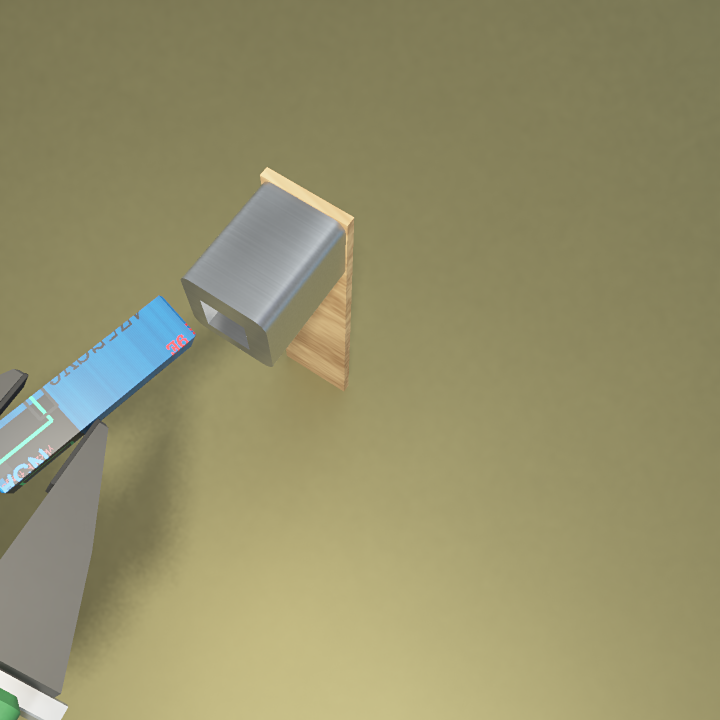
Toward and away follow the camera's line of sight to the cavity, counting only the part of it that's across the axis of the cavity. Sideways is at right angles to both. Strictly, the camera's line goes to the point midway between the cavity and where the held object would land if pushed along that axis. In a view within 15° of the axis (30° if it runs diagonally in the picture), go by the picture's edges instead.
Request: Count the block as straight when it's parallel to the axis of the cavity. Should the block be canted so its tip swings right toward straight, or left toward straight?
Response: Left
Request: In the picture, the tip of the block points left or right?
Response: right
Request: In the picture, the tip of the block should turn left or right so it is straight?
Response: left
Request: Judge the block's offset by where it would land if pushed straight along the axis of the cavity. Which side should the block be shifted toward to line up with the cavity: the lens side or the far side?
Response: the far side
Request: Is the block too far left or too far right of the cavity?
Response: left
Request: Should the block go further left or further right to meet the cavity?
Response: right
